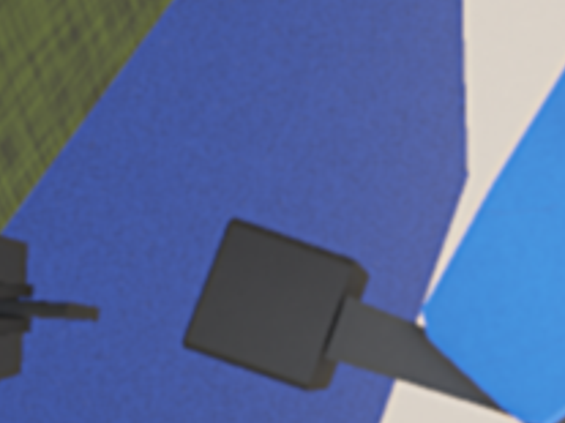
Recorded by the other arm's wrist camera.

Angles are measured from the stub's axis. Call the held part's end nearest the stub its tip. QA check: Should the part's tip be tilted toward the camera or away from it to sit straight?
The tip should be tilted 10° away from the camera.

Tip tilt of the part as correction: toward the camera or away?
As correction, the tip should be tilted 10° away from the camera.

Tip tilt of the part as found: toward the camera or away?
As found, the tip is tilted 10° toward the camera.

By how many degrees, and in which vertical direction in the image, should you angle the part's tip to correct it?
17° down

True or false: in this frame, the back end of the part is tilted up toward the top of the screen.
False

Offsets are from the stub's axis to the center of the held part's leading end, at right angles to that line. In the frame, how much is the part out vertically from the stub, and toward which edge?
3 mm, toward the top edge

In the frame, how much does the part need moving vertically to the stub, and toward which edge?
3 mm, toward the bottom edge
